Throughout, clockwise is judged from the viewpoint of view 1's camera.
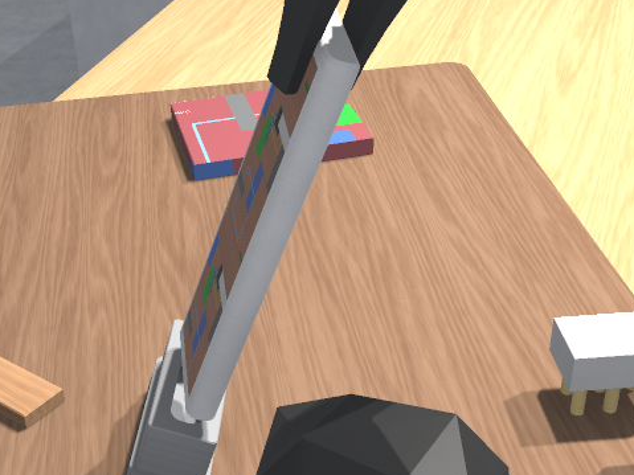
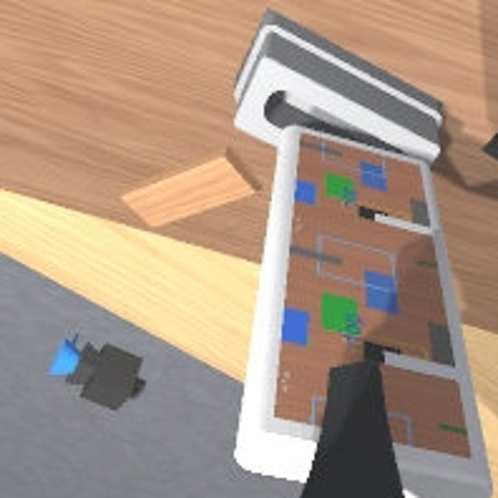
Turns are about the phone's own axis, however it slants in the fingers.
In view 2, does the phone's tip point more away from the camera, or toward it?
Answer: away
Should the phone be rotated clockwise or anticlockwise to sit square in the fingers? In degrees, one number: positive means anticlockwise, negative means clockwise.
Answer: 31.6
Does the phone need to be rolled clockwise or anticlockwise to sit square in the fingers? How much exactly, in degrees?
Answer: 31.6° anticlockwise
